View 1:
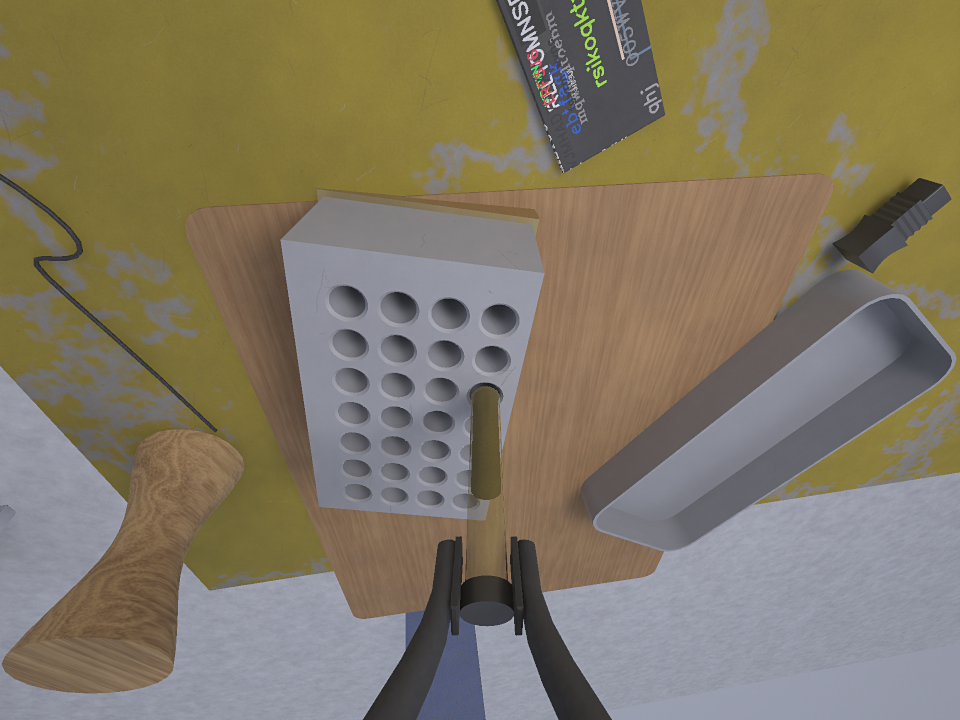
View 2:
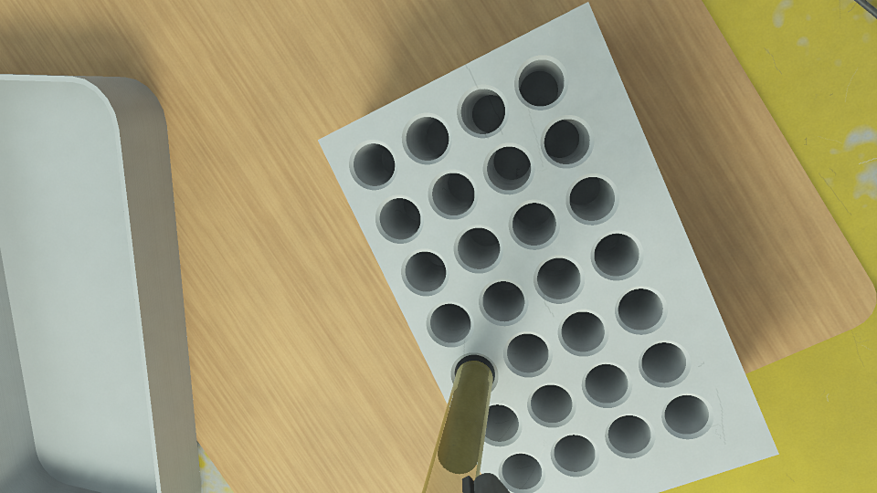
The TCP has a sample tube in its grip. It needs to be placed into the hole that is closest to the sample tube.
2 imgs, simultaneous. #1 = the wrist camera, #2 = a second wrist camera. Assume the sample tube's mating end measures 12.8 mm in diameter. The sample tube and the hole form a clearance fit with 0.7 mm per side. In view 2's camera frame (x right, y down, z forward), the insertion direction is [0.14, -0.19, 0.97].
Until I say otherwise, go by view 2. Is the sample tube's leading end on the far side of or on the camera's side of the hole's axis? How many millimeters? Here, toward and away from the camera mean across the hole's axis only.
far side, 0.5 mm
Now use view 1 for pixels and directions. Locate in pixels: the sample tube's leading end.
(485, 395)
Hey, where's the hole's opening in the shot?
(484, 396)
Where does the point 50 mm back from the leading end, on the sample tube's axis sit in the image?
(486, 487)
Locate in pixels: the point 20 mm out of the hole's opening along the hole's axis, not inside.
(485, 428)
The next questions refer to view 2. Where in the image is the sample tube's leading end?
(474, 376)
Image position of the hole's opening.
(474, 375)
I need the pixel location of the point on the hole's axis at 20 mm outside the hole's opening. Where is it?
(469, 400)
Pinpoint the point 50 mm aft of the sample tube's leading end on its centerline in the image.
(458, 452)
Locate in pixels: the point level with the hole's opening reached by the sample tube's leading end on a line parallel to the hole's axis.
(474, 376)
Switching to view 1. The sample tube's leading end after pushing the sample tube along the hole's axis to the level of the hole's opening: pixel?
(485, 395)
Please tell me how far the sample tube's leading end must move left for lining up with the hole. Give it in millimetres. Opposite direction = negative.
0.2
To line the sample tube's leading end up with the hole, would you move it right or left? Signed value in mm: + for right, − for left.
-0.2
